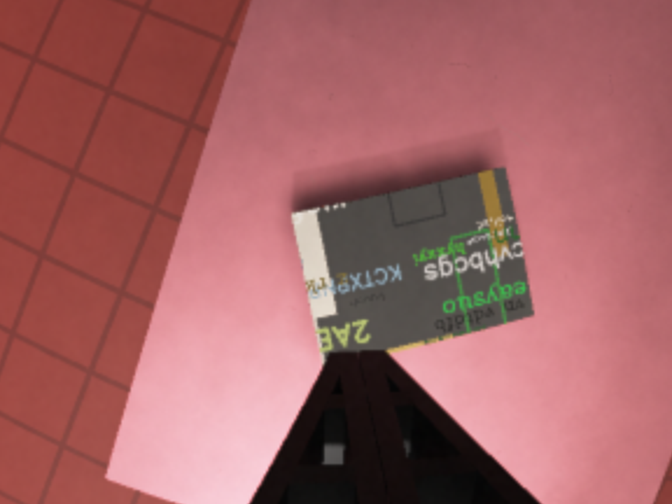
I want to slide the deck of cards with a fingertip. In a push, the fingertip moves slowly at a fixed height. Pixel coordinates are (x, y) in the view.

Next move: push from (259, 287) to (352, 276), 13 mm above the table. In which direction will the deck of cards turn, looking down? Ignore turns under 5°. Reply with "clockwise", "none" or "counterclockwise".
none
